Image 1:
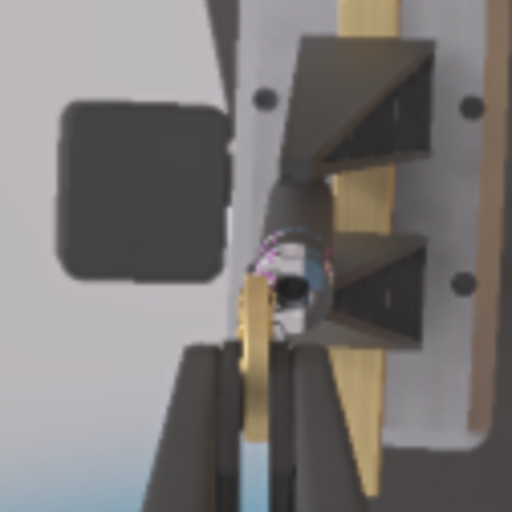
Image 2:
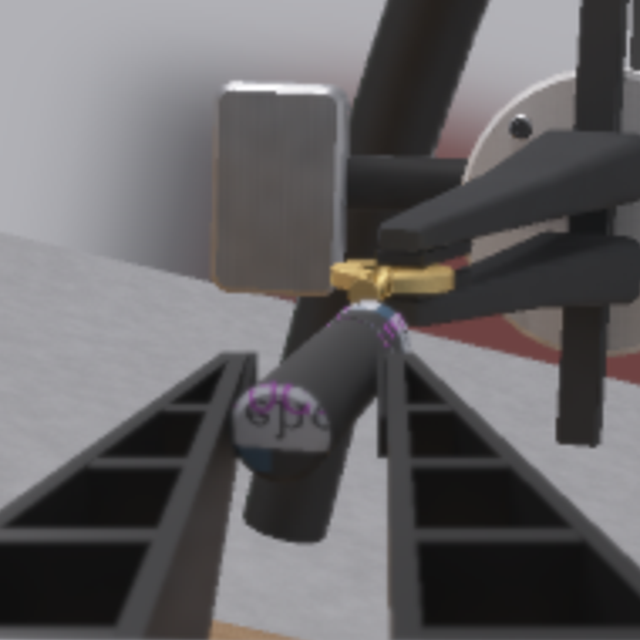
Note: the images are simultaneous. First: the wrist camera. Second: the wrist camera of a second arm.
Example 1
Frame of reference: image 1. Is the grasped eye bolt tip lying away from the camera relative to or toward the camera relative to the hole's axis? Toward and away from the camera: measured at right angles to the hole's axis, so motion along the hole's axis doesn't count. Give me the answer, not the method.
toward

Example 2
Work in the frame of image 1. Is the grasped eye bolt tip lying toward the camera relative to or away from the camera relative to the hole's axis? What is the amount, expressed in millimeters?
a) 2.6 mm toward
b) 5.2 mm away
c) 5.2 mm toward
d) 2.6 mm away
a
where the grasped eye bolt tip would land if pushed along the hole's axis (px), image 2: [345, 308]
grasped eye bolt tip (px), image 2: [363, 293]
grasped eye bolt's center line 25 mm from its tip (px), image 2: [401, 271]
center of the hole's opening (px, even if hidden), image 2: [370, 341]
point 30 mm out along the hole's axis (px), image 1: [282, 393]
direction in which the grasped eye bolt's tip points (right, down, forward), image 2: [-0.20, 0.18, -0.96]
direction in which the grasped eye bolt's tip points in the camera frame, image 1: [-0.02, -0.16, 0.99]
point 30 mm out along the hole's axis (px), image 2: [416, 295]
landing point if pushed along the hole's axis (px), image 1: [260, 269]
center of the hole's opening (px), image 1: [292, 294]
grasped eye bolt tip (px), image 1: [256, 296]
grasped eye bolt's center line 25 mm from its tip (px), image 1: [255, 383]

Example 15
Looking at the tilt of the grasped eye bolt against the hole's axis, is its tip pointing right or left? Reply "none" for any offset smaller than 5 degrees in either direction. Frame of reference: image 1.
none
